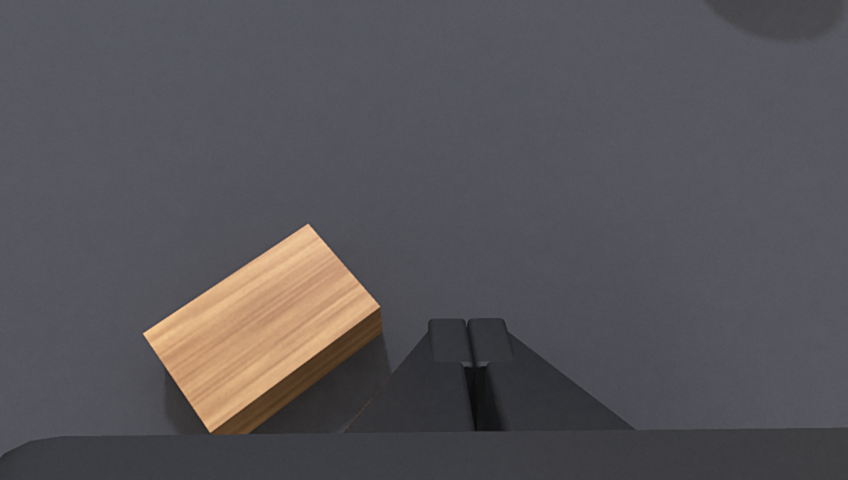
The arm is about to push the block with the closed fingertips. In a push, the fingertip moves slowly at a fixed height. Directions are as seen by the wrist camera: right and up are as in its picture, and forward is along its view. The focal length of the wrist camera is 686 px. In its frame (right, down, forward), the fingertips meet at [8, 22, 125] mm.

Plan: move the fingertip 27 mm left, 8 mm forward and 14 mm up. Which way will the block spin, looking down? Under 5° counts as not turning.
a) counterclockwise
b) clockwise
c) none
a

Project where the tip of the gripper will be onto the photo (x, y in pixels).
[322, 276]

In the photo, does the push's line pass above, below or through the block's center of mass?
Above it
